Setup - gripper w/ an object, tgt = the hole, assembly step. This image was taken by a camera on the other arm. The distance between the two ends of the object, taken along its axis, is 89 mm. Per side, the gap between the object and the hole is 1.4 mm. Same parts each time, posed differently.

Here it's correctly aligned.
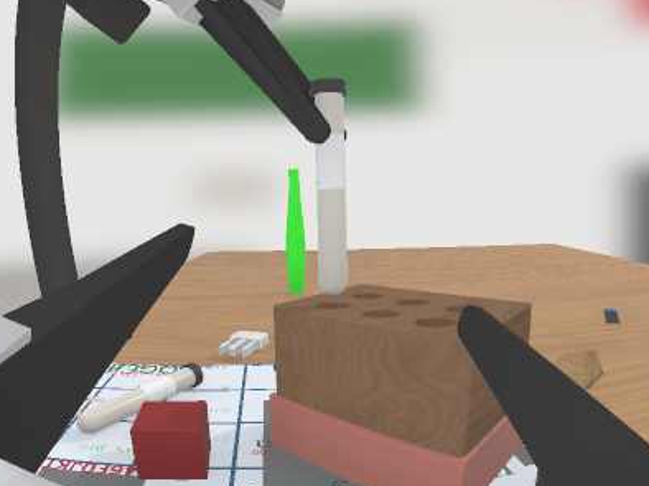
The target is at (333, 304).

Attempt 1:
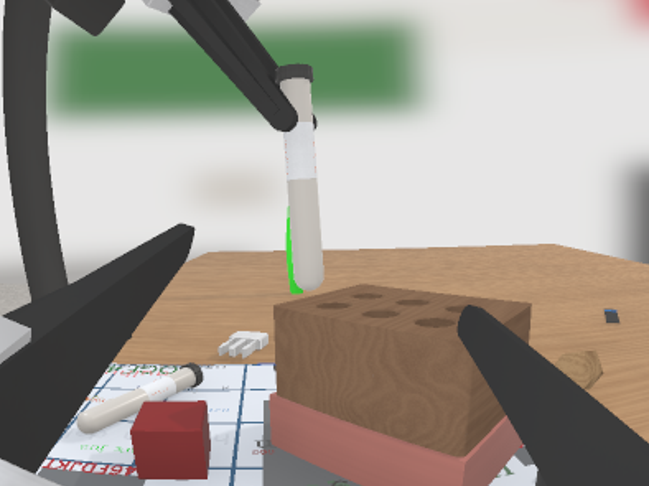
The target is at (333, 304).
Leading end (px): (309, 290)
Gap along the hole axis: 8.3 mm

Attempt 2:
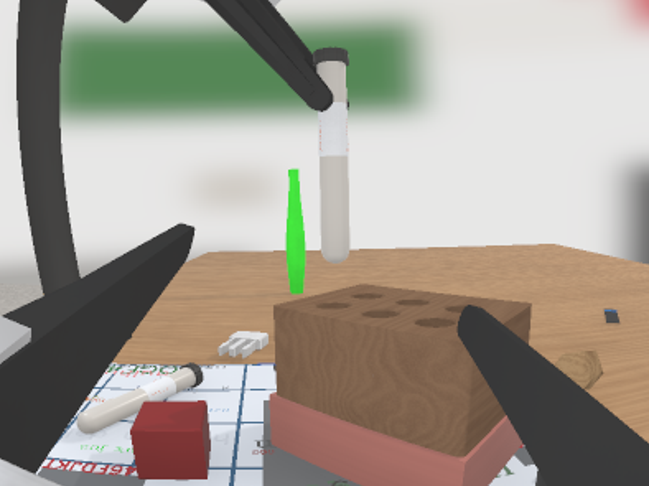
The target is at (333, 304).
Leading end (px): (335, 263)
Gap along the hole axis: 17.7 mm

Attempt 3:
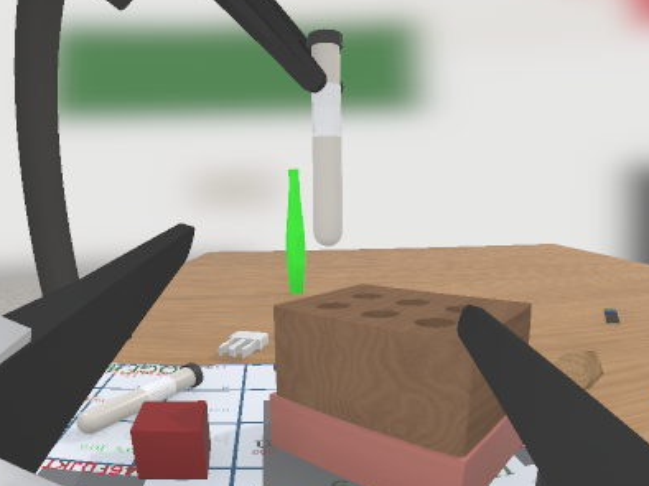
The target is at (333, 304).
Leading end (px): (328, 246)
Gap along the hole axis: 25.2 mm

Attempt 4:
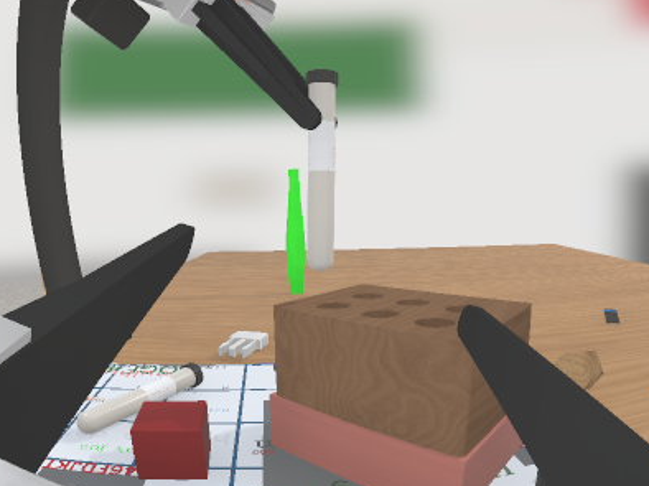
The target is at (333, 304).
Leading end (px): (319, 270)
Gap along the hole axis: 12.5 mm

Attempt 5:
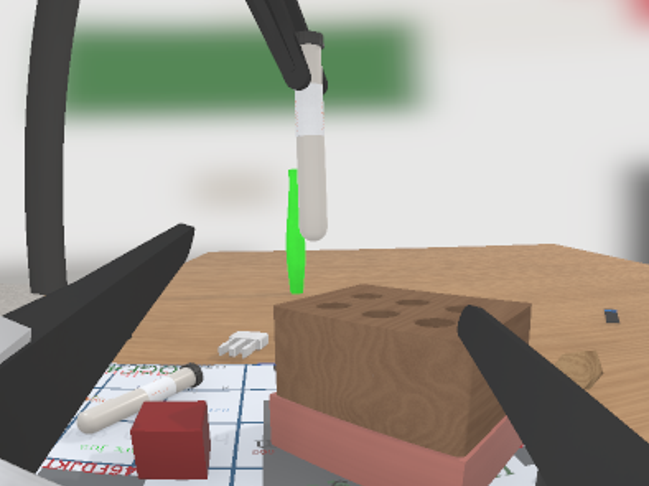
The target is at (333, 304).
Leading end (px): (313, 241)
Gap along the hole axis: 26.7 mm

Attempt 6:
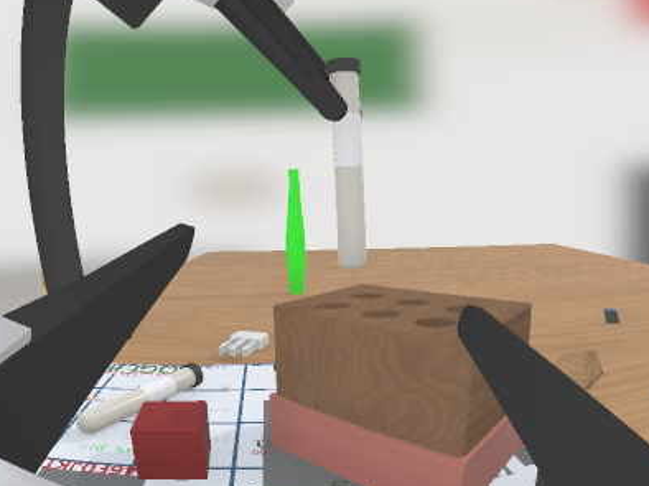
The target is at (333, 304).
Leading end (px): (352, 269)
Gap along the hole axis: 13.9 mm

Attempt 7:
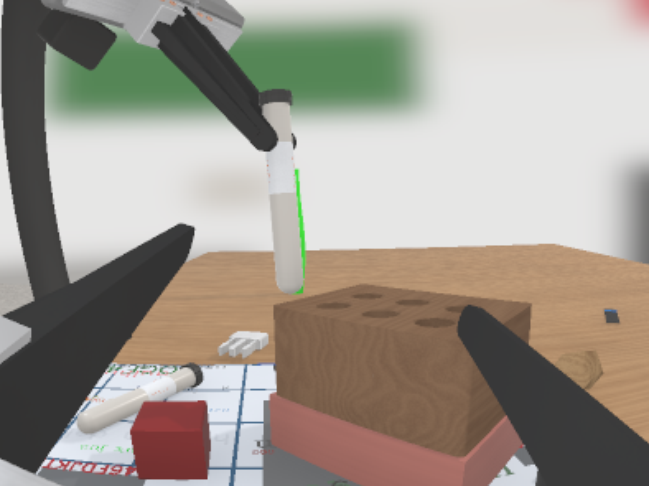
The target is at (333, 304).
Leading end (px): (291, 293)
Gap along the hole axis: 3.3 mm
